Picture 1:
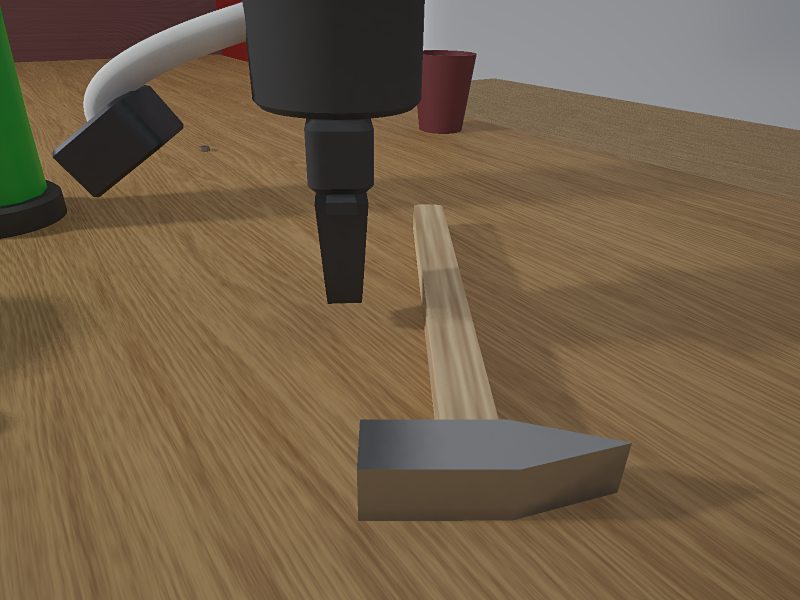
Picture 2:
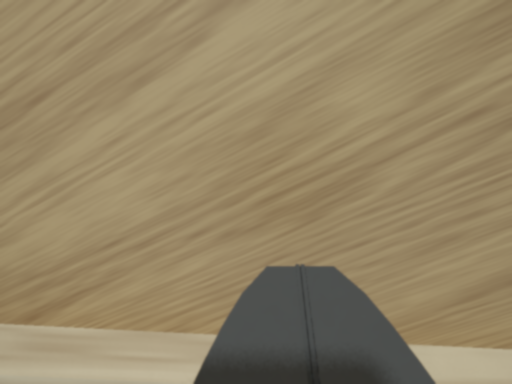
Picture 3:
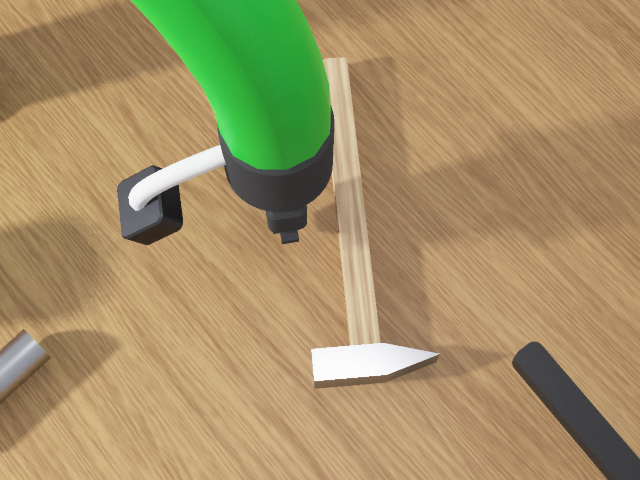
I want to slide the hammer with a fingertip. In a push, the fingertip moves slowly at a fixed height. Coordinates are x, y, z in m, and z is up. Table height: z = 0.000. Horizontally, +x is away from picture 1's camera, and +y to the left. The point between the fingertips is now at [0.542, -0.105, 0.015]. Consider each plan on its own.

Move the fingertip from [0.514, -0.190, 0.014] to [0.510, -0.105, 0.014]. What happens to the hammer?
It slides, and turns counterclockwise by about 45° (seen from above).

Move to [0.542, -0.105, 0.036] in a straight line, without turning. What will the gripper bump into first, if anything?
Nothing

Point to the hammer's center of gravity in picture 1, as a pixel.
[460, 429]

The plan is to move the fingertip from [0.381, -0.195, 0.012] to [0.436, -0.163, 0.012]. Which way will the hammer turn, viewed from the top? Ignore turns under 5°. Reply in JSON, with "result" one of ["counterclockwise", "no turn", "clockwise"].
{"result": "no turn"}
